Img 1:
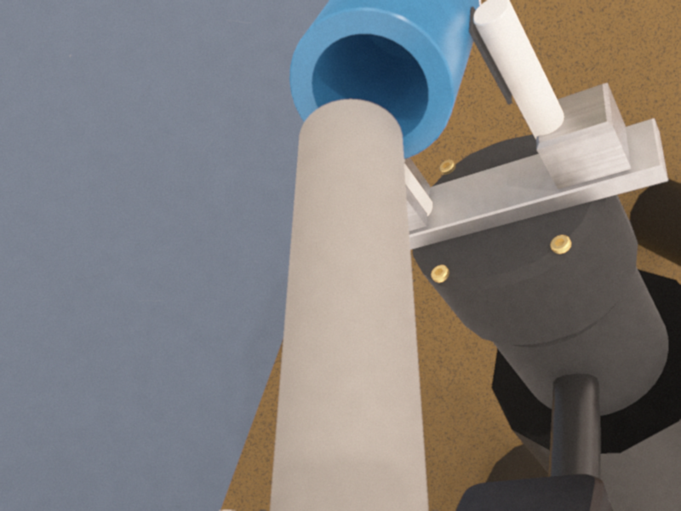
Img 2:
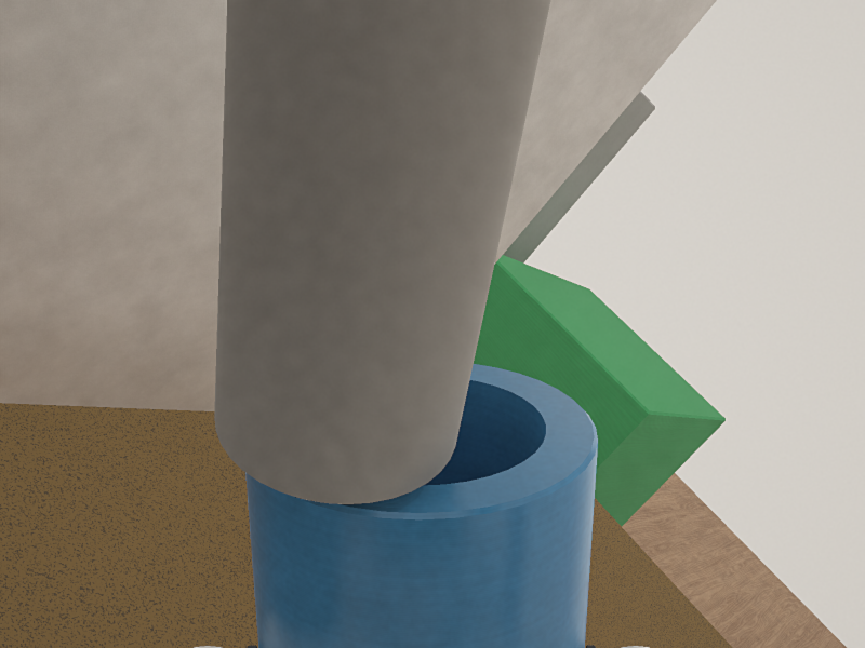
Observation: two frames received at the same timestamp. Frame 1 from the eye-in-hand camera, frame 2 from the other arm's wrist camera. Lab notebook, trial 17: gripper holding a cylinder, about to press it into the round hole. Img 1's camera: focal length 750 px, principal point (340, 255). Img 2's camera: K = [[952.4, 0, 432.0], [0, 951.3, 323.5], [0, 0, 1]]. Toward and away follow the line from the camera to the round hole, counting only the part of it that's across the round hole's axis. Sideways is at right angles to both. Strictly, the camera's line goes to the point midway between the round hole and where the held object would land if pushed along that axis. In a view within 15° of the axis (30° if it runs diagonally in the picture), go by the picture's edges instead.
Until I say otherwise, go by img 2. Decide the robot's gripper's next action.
Tilt the cylinder's back end 7.7 degrees to the left and 14.2 degrees further from the camera, pivoting on its tip. Move the cylinder 8 mm to the right and 7 mm further from the camera. Then push it straight in.
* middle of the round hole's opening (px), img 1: (369, 91)
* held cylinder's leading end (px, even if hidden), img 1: (350, 138)
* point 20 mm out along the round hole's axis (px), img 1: (344, 140)
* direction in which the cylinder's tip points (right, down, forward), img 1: [0.01, -0.74, 0.68]
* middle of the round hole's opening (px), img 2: (421, 423)
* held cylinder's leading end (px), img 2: (336, 430)
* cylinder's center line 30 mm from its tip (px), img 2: (374, 120)
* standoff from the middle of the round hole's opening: 3 mm
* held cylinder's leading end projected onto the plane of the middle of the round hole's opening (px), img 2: (337, 457)
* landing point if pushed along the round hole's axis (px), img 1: (353, 131)

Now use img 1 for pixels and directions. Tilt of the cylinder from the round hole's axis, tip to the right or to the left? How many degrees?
left, 16.0 degrees

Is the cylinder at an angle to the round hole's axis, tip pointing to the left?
yes
